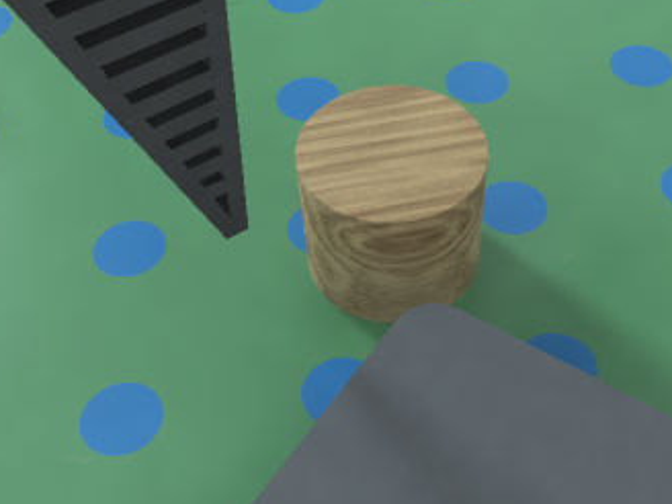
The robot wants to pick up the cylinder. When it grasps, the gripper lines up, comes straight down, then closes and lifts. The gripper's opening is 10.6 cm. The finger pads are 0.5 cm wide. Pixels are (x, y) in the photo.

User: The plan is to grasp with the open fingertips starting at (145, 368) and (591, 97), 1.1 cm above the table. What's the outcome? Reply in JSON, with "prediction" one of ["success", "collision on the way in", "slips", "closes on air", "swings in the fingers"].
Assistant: {"prediction": "success"}
